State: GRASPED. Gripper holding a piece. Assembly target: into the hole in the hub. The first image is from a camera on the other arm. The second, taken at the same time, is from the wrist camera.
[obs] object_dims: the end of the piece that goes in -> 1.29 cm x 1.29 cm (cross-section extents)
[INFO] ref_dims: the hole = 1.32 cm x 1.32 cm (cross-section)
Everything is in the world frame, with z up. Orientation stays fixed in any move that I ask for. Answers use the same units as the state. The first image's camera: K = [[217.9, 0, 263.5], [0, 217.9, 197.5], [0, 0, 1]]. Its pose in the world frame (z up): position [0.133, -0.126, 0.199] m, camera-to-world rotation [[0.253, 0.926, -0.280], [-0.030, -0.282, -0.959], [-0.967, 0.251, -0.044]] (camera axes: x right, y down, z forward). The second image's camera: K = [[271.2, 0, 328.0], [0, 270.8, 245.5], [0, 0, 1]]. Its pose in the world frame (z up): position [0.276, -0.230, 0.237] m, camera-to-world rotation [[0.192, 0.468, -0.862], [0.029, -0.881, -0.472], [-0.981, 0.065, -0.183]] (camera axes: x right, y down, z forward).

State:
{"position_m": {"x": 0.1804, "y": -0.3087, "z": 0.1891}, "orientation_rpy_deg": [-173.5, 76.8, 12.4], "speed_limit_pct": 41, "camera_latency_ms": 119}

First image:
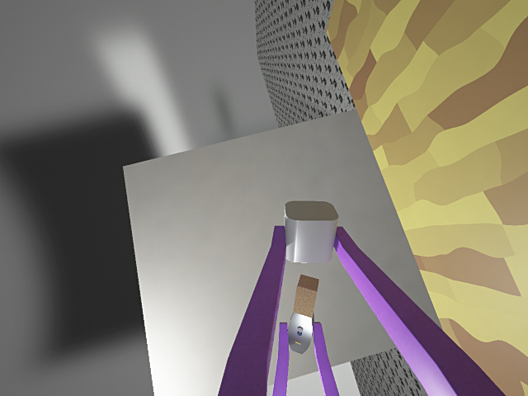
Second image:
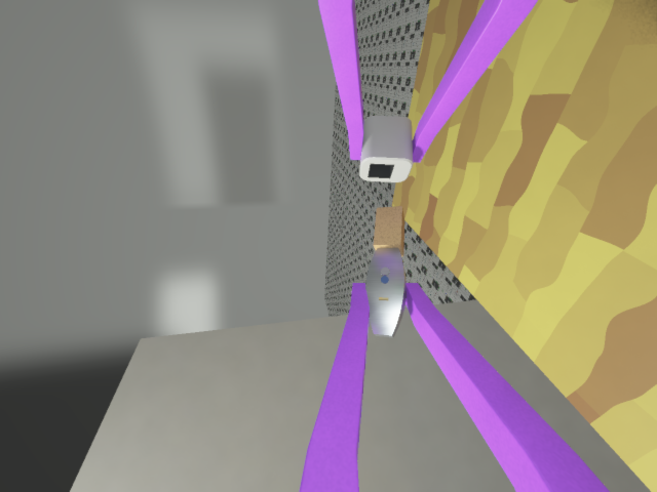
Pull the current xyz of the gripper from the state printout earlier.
{"x": 0.1804, "y": -0.3087, "z": 0.1891}
